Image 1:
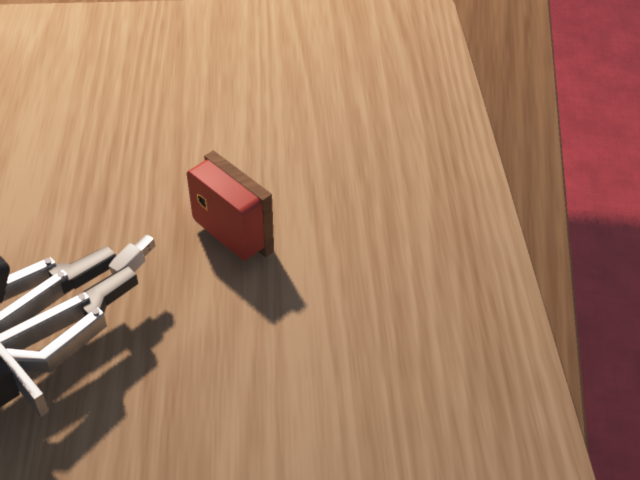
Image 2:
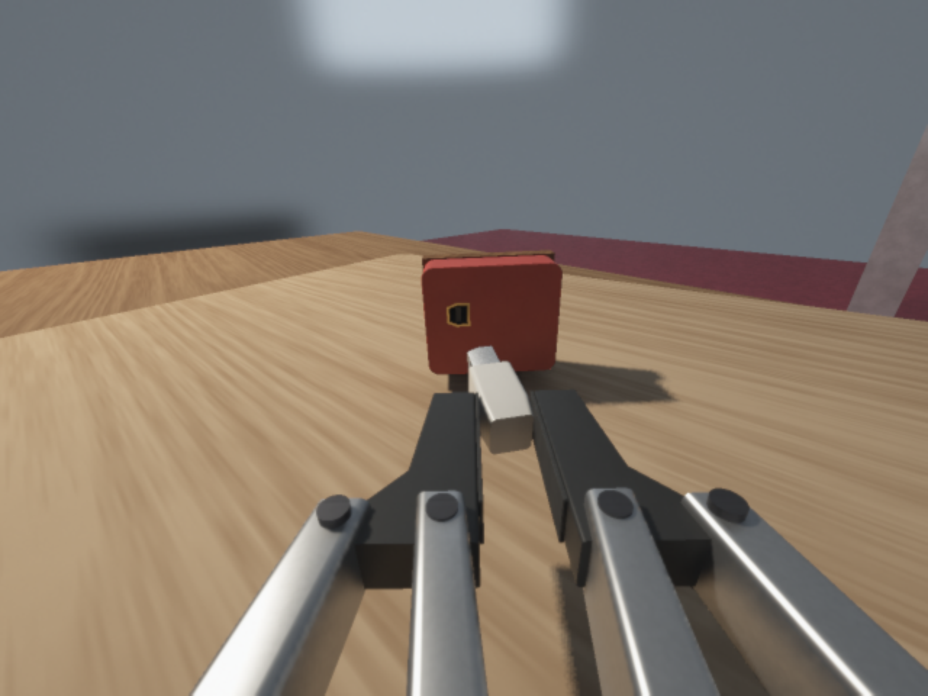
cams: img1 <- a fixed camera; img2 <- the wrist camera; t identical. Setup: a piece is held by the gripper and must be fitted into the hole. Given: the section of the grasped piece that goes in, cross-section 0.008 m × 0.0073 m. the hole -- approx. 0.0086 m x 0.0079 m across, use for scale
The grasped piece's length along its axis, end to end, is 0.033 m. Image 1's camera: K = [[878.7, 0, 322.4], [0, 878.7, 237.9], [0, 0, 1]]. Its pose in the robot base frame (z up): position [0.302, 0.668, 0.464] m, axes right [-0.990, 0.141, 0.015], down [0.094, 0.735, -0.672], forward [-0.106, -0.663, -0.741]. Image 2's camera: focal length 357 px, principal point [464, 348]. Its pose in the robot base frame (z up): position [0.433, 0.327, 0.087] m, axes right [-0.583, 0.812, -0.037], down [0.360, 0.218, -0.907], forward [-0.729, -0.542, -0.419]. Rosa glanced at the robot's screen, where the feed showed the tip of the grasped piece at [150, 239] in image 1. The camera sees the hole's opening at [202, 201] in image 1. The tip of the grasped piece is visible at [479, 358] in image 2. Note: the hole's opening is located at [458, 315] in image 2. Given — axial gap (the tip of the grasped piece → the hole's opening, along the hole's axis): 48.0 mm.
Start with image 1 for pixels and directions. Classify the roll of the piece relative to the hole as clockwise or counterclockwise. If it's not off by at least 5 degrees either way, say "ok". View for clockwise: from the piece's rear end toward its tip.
ok
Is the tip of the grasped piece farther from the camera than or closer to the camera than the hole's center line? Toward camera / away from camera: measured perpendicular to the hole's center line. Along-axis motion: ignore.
Closer
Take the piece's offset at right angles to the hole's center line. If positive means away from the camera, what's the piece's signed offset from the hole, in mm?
-6.2 mm
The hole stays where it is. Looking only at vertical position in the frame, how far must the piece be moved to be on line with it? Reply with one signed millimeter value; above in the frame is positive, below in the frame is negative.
+3.0 mm
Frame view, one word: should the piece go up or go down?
up
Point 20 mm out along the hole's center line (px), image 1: [179, 216]
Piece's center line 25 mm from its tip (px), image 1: [124, 265]
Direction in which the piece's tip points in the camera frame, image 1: [0.59, -0.66, 0.47]
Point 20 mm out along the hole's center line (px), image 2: [458, 332]
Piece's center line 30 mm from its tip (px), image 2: [508, 426]
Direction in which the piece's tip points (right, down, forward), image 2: [-0.18, -0.50, 0.85]
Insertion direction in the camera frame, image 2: [-0.02, -0.42, 0.91]
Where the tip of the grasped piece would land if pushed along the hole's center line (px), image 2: [472, 308]
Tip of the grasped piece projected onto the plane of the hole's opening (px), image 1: [207, 203]
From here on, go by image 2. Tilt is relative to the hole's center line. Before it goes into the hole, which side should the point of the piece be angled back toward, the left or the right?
It should be angled back toward the right.
